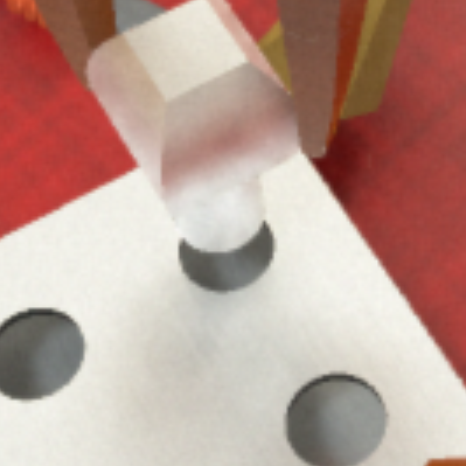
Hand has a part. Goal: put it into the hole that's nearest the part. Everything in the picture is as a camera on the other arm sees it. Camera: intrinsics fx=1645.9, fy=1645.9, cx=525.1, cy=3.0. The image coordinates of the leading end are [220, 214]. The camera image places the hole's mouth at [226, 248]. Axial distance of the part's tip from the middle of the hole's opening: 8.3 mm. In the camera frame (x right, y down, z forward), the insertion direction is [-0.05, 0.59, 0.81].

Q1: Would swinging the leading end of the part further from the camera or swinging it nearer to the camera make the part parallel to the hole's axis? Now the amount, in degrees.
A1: 0.0 deg
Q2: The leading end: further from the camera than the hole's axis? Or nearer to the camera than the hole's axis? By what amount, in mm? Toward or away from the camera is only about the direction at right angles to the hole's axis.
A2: 2.1 mm further
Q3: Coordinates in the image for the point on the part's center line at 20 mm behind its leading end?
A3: [207, 151]
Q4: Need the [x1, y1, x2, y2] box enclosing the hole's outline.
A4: [178, 206, 274, 291]
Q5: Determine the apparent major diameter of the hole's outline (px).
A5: 97
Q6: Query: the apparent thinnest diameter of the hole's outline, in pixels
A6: 84
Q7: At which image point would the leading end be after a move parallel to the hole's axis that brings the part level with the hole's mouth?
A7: [225, 237]
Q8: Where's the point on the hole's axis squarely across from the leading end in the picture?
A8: [221, 224]
